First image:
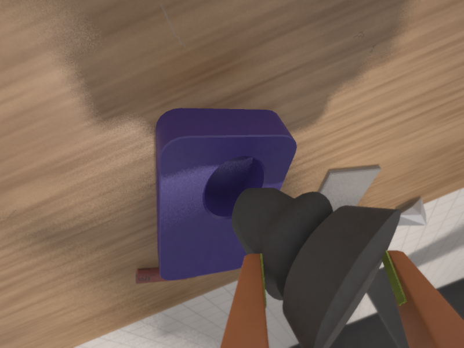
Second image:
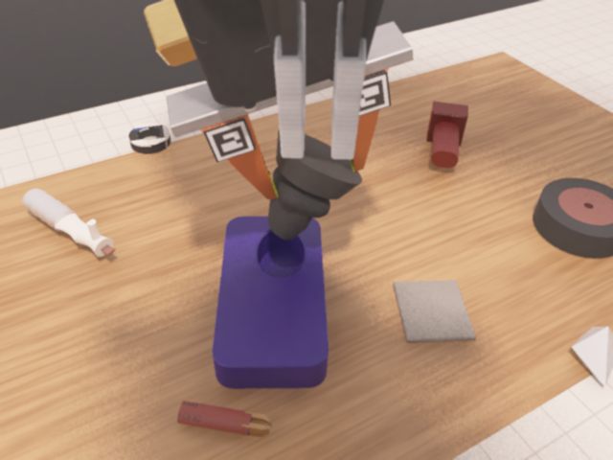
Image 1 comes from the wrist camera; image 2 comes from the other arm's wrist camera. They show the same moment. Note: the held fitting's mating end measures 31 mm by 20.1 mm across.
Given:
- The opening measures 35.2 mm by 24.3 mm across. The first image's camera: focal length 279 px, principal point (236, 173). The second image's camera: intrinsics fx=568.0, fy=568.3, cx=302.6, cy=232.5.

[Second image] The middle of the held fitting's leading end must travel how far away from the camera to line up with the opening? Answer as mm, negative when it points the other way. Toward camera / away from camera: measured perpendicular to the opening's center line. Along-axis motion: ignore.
-3
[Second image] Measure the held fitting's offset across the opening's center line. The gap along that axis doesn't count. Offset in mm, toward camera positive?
-3 mm
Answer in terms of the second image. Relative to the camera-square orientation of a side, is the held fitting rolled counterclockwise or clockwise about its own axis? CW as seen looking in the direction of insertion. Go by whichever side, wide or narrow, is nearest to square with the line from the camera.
counterclockwise
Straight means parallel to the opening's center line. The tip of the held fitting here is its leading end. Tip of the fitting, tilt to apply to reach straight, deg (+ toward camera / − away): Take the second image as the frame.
-15°
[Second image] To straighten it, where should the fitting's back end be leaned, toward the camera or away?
It should be leaned toward the camera.
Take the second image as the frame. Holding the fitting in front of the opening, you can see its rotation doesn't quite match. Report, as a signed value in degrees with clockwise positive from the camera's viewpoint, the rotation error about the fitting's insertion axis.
-8 degrees
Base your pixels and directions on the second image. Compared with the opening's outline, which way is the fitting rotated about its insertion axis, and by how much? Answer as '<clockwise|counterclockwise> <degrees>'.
counterclockwise 8
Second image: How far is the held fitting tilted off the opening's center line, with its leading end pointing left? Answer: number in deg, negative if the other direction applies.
26
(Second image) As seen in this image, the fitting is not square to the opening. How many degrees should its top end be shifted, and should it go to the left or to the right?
26 degrees, to the left
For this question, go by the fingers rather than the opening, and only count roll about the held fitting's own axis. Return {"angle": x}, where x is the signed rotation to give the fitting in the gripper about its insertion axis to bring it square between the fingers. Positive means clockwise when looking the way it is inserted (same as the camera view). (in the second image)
{"angle": 3}
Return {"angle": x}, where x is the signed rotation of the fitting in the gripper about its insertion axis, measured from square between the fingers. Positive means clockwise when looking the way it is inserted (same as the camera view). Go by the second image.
{"angle": -3}
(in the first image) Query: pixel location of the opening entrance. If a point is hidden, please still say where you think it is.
(234, 191)
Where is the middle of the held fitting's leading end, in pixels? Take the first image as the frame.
(245, 212)
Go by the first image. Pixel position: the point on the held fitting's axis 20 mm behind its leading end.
(290, 243)
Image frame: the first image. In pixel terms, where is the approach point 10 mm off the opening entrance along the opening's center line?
(242, 210)
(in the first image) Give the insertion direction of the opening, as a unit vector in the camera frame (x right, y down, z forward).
[-0.27, -0.69, 0.67]
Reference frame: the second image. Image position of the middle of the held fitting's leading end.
(280, 227)
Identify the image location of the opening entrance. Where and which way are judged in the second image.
(281, 251)
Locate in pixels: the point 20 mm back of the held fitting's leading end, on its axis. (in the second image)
(298, 194)
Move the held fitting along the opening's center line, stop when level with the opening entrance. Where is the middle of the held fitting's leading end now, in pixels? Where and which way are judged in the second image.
(280, 247)
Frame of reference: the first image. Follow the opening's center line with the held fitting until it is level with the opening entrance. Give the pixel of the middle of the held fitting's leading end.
(235, 186)
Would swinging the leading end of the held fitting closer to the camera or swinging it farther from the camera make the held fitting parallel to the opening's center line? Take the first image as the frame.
closer
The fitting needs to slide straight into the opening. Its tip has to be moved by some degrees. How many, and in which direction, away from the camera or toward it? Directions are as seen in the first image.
3 degrees, toward the camera.
